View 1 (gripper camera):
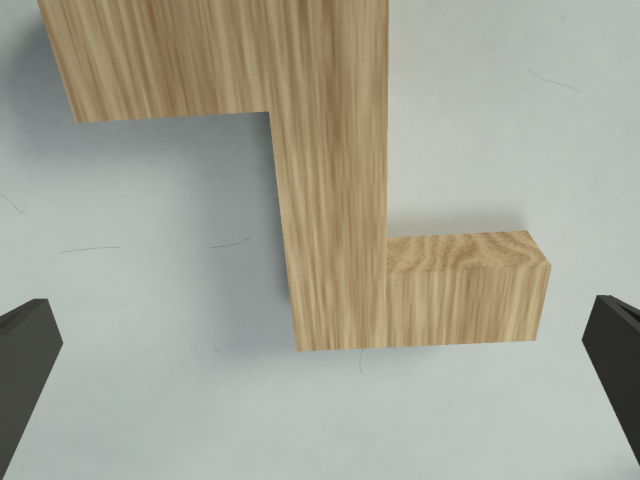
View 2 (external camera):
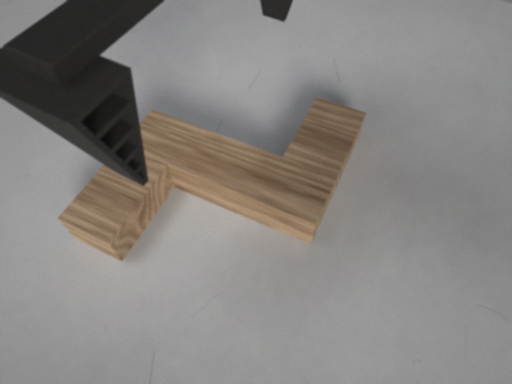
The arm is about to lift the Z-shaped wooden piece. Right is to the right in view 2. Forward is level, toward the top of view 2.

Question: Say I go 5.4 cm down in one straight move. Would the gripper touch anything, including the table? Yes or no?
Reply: No
